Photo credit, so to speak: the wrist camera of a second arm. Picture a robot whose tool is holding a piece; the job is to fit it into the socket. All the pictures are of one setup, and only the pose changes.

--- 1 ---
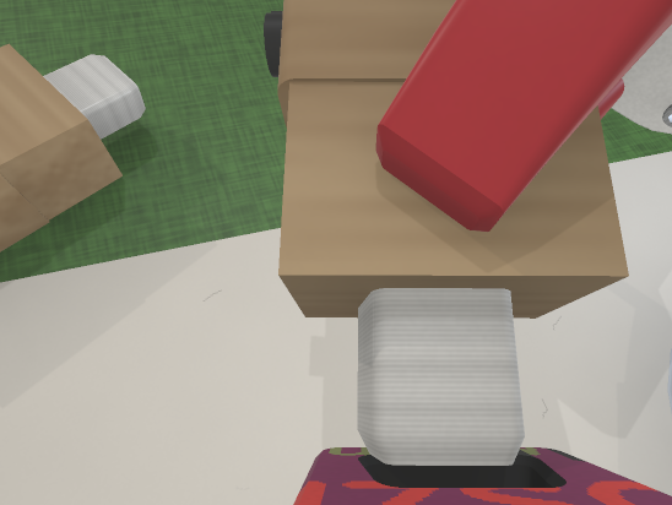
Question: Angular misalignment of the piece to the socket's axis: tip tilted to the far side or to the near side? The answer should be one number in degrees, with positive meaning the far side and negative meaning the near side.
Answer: -4

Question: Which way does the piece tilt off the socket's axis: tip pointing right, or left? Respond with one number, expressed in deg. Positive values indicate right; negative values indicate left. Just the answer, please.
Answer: 1

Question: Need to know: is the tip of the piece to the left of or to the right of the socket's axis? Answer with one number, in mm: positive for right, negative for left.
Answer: -1.8

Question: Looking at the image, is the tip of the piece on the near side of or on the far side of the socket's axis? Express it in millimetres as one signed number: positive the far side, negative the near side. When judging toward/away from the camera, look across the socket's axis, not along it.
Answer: 1.9
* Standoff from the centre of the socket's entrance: 0.6 mm

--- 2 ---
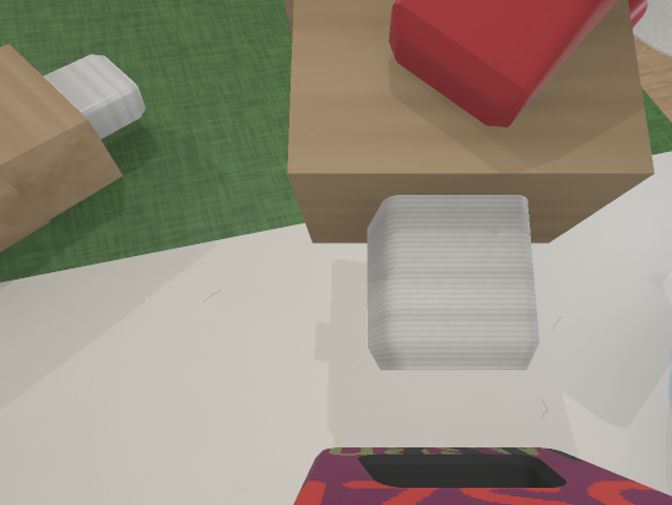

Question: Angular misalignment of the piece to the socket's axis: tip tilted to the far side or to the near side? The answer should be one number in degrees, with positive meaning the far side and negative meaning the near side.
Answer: 0

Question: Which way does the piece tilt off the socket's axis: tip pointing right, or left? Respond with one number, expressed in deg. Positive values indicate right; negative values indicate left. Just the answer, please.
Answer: 0

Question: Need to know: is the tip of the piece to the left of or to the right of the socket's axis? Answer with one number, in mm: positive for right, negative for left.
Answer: 0.0

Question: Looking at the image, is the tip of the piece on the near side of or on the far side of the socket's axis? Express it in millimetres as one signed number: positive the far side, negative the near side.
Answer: 0.0
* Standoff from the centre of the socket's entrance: 10.7 mm

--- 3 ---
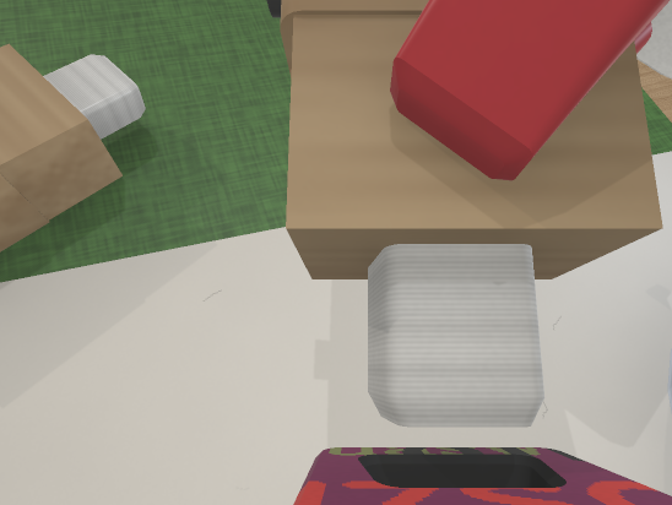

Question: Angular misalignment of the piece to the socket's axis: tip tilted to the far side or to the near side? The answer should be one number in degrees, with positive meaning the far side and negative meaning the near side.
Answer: 0

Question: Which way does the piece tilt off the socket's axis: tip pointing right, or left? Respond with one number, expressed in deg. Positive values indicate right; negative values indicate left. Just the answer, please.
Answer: 0

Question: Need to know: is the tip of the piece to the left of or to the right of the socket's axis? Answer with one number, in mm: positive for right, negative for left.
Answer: 0.0

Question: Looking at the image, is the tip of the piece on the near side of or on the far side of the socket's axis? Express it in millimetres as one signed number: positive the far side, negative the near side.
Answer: 0.0
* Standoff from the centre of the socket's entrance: 5.1 mm

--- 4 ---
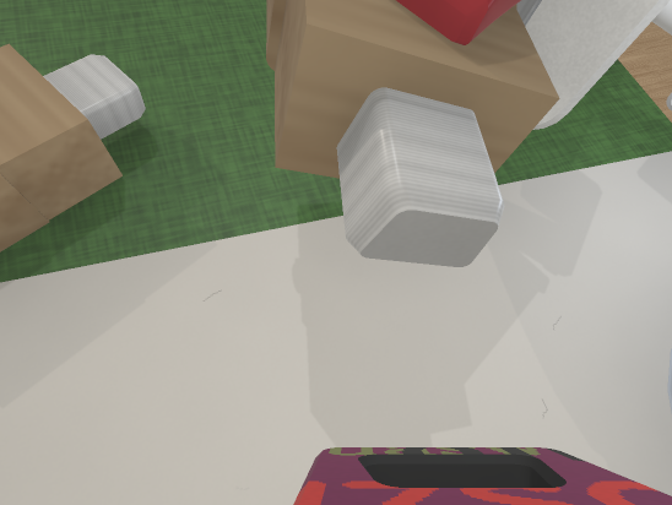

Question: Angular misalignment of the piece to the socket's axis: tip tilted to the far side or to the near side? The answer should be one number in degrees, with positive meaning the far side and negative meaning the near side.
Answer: -14

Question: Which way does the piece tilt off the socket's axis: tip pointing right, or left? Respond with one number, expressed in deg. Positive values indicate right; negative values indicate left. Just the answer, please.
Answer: 9

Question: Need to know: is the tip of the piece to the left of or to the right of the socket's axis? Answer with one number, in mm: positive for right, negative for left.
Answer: -1.8

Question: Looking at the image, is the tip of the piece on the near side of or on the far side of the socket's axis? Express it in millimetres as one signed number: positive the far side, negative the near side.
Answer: 0.6
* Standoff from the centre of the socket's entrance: 26.6 mm
